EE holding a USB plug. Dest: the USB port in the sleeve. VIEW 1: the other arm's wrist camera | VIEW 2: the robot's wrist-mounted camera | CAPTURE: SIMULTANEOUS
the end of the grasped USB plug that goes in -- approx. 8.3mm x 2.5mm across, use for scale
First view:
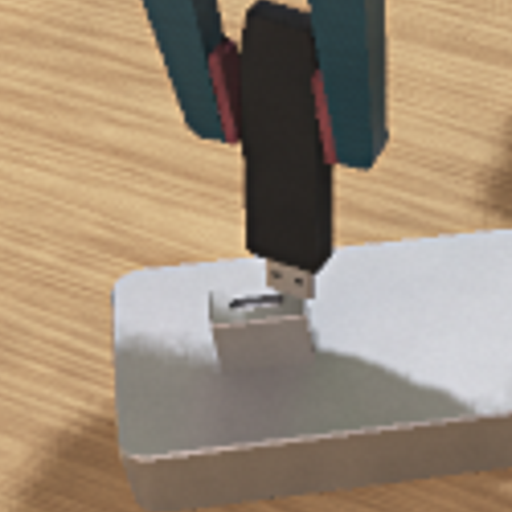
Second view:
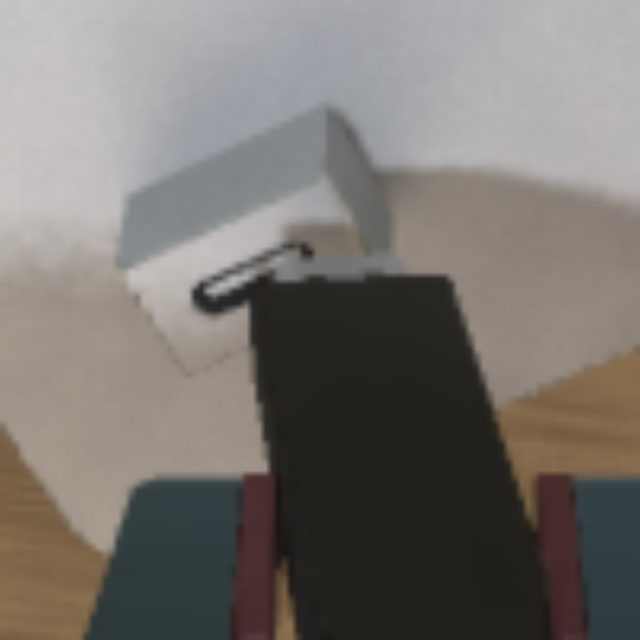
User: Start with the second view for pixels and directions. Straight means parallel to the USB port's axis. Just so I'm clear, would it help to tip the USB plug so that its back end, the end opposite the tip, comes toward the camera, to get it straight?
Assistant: No

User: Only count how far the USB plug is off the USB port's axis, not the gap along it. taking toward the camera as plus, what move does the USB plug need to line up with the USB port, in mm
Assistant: -2.1 mm

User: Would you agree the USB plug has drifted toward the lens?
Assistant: Yes

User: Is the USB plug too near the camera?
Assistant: Yes

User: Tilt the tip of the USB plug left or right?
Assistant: Right

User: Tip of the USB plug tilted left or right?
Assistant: Left

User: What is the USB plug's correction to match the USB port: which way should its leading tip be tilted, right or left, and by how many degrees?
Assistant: Right, 7 degrees

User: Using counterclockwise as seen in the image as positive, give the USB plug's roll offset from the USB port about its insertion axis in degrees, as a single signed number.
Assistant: -27

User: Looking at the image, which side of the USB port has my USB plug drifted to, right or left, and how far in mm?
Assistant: Right, 5.4 mm
